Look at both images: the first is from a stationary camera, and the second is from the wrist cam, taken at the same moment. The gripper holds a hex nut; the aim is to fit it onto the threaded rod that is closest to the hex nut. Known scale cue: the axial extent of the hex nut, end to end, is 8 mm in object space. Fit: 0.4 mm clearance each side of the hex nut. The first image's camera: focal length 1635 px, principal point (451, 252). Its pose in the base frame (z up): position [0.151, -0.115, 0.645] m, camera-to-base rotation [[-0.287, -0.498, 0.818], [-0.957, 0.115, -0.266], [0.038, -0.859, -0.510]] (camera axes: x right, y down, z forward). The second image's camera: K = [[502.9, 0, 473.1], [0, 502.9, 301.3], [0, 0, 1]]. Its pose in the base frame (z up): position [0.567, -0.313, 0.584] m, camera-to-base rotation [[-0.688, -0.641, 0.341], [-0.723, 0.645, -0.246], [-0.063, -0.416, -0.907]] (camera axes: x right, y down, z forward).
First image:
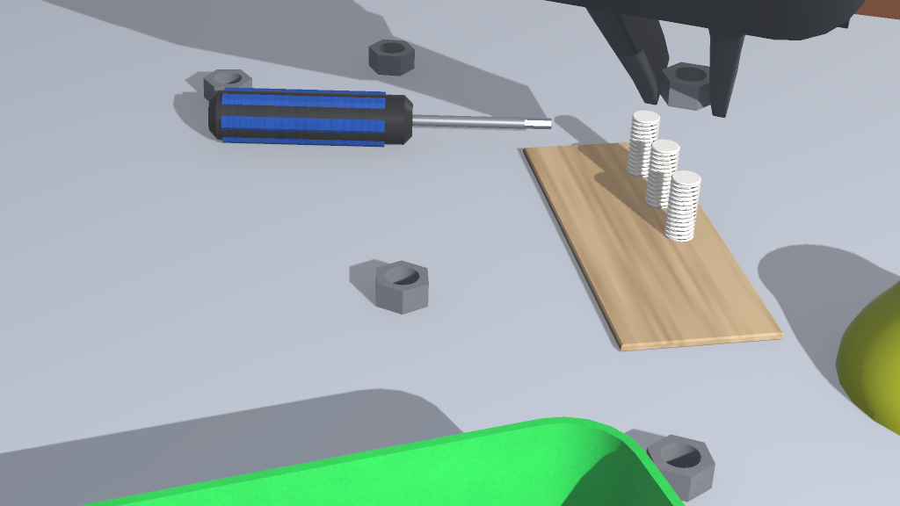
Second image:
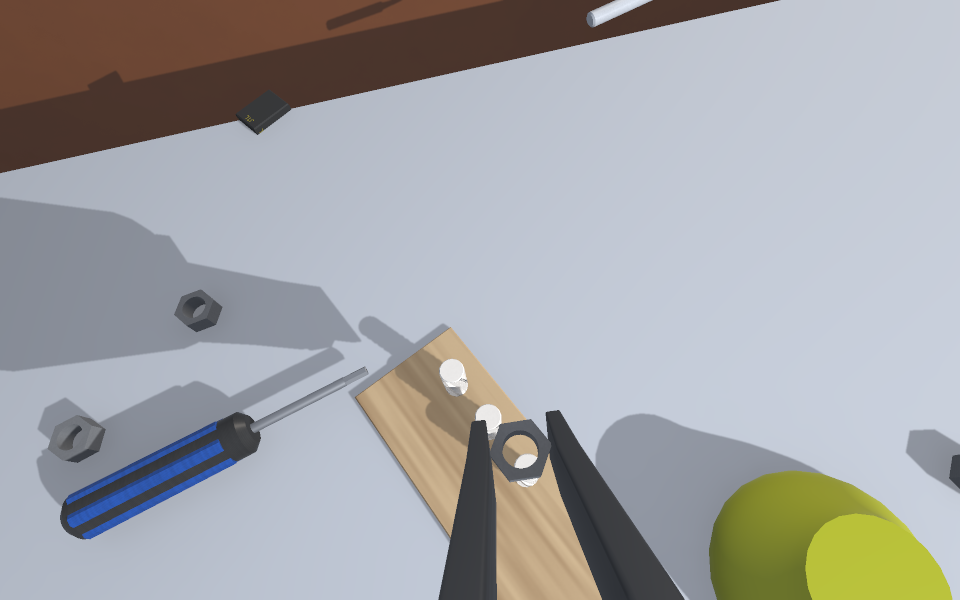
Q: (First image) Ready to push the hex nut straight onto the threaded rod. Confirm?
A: Not yet. Move the hex nut 2.7 mm to the right and 2.2 mm nearer to the camera. Then guide it straight on.
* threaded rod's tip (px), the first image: (686, 176)
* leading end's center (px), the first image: (687, 98)
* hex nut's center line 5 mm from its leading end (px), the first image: (689, 84)
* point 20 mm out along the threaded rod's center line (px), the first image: (693, 121)
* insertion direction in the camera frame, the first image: [-0.04, 0.86, 0.51]
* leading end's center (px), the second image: (520, 452)
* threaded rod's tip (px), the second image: (527, 467)
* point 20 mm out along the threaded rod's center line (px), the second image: (530, 460)
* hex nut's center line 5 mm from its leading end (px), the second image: (520, 450)
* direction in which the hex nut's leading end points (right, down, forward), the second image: [0.08, 0.40, 0.91]
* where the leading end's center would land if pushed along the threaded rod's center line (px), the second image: (518, 463)
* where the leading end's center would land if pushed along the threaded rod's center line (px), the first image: (678, 172)

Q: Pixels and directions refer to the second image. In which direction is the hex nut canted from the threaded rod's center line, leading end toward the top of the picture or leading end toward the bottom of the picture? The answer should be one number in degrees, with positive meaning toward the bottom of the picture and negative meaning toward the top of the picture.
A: -1
